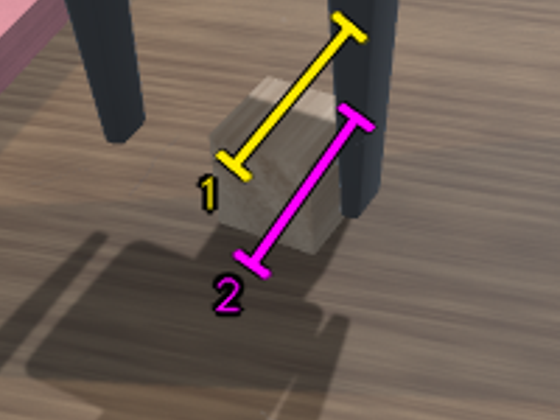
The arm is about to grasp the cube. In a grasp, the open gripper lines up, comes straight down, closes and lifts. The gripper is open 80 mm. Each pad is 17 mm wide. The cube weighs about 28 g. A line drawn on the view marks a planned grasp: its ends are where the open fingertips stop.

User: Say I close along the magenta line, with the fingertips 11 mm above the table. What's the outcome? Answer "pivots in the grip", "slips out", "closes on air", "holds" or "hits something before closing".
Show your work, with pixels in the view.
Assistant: Open fingertips: [252, 264] and [356, 117]
Way in: clear.
The fingers overlap it by 25 mm from their tips.
Width at the pads: 36 mm
Once gripped, the pads press on it about 5° from head-on.
Weight: about 28 g
Center of mass: [290, 163], 6 mm horizontally from the middle of where it's gripped
The pads can hold that.
Answer: holds
